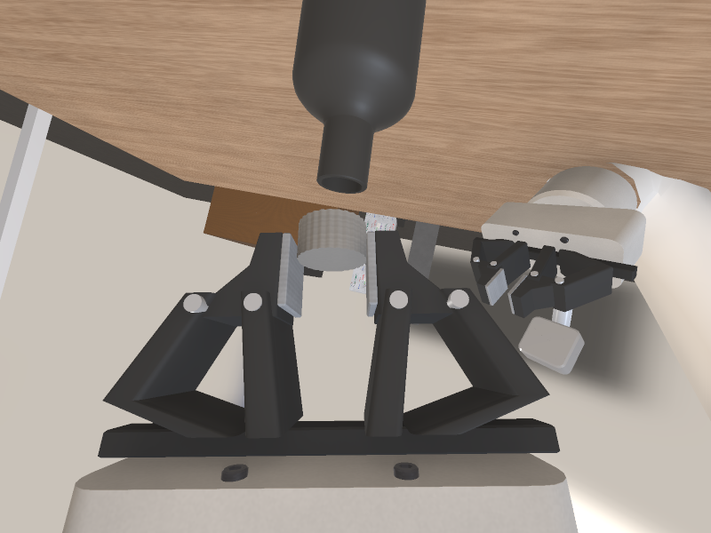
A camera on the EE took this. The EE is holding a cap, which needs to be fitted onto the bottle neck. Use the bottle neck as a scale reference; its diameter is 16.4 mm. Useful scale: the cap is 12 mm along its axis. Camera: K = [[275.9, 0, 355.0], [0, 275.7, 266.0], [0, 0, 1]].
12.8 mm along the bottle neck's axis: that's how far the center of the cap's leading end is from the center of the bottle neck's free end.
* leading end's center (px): (332, 226)
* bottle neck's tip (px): (341, 185)
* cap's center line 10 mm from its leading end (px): (332, 253)
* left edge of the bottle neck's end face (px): (316, 181)
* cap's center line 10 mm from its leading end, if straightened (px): (328, 255)
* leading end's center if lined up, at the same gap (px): (336, 224)
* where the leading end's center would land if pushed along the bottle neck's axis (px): (337, 188)

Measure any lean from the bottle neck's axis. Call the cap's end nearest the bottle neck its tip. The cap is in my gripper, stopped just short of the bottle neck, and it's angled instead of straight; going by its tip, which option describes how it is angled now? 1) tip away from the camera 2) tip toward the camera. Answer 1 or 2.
1

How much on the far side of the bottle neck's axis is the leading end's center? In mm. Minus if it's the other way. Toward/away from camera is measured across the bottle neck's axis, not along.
4.1

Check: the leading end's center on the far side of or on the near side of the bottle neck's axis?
far side

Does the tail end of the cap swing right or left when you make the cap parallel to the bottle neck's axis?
left

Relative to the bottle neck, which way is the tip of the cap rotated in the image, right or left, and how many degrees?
Left, 6 degrees
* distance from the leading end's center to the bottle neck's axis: 4.3 mm
